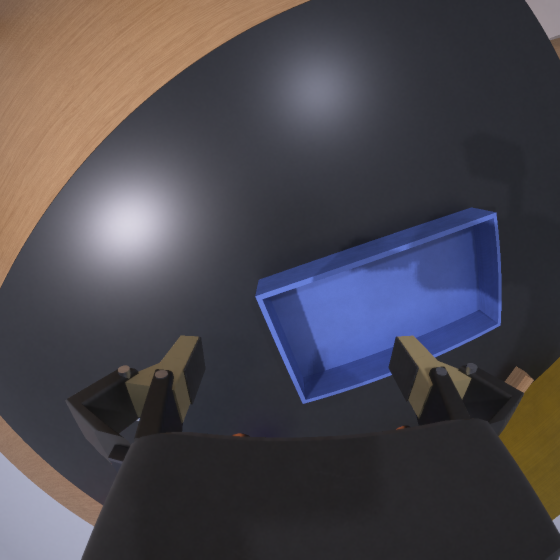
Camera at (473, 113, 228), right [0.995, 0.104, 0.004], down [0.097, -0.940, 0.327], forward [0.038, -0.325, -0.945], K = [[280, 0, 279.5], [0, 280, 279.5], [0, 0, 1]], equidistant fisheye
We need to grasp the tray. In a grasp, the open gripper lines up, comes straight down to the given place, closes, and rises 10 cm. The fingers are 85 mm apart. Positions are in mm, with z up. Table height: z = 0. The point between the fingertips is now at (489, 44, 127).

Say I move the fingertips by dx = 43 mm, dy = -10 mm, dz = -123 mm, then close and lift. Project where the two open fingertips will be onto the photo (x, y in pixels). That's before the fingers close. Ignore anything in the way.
(288, 286) and (383, 287)

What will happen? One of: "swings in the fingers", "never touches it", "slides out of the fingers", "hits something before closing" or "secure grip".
hits something before closing
